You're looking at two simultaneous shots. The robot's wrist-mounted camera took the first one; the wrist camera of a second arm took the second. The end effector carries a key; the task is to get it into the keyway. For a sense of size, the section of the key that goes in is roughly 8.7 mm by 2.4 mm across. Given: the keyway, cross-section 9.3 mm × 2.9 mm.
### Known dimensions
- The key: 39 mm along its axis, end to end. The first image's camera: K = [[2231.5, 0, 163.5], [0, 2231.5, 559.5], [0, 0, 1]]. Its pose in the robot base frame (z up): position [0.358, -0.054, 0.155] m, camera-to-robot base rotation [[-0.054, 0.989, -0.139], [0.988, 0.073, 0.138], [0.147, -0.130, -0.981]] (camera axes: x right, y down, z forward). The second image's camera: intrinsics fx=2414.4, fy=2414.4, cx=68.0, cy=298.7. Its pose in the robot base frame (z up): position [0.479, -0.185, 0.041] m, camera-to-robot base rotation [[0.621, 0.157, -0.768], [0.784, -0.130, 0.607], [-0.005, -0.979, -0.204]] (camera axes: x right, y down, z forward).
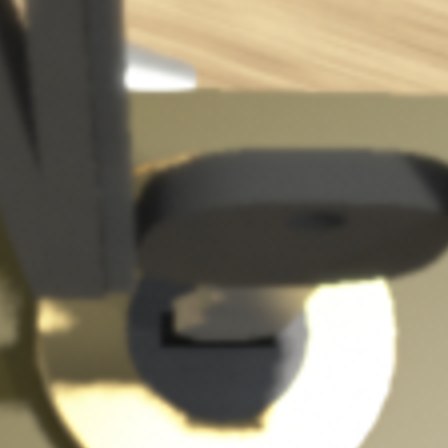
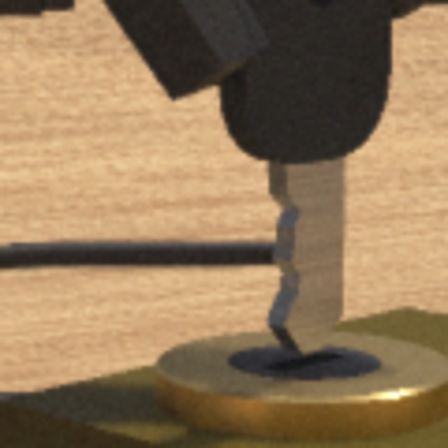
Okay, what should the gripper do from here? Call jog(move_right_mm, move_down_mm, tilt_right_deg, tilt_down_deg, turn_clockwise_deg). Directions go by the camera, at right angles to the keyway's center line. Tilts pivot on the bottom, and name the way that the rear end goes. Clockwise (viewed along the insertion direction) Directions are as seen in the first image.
jog(0.1, 0.1, 0, 0, 0)
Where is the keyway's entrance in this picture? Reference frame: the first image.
(218, 330)
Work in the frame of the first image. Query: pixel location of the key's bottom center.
(220, 325)
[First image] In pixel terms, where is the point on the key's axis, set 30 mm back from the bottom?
(299, 216)
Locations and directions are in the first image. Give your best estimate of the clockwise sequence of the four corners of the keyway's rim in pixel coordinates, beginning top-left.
(159, 311), (276, 312), (277, 348), (160, 348)
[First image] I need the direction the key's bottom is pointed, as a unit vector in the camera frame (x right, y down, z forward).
[-0.15, 0.13, 0.98]
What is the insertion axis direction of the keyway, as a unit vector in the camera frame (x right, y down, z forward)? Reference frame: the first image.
[-0.15, 0.13, 0.98]
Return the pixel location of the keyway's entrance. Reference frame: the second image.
(304, 361)
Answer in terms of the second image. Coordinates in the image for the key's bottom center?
(303, 349)
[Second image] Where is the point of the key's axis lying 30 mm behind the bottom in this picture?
(307, 35)
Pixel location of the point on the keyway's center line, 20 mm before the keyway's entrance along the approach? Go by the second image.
(307, 154)
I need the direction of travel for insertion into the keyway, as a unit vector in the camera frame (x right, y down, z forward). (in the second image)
[0.00, 0.98, 0.20]
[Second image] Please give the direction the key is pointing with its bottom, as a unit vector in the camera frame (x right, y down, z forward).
[0.01, 0.98, 0.20]
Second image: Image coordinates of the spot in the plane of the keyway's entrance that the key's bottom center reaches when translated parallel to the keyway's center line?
(302, 362)
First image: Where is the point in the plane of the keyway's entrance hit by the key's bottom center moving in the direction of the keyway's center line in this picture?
(217, 329)
